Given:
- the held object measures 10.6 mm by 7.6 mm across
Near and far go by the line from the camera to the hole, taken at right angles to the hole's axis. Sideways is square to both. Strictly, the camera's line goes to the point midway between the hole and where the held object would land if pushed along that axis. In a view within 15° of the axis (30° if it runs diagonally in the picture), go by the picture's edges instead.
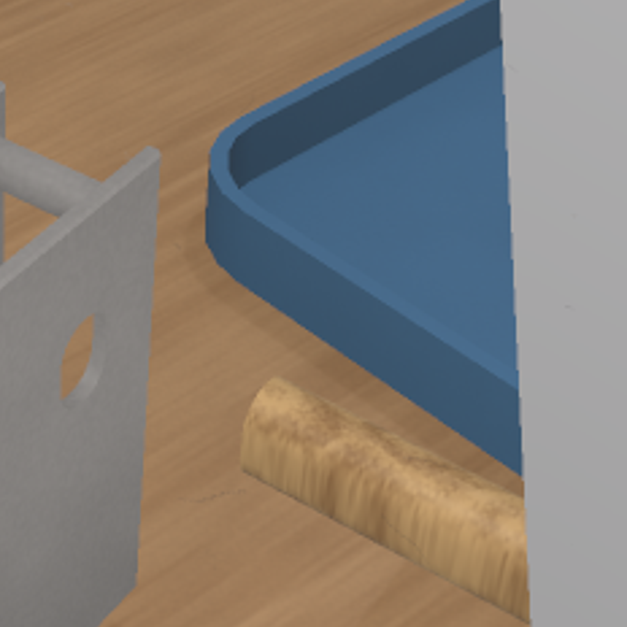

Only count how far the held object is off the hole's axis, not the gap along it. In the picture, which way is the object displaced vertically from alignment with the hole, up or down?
Up

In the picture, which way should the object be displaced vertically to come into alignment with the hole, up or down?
Down

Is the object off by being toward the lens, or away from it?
Away from the lens, 3.6 mm.

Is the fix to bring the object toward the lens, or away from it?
Toward the lens, 3.6 mm.

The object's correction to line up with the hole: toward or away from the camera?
Toward
